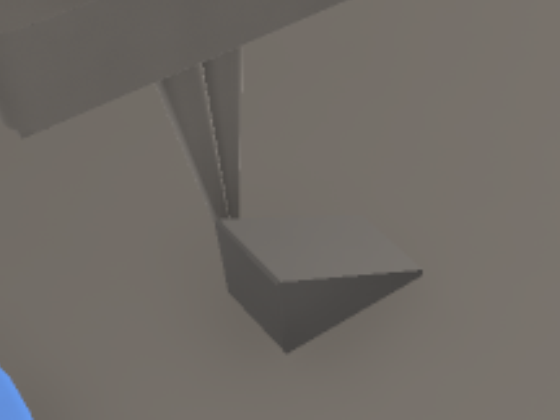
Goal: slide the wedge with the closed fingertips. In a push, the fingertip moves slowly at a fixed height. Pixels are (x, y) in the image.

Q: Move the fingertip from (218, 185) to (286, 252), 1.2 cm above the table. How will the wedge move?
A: It slides along with almost no turn.
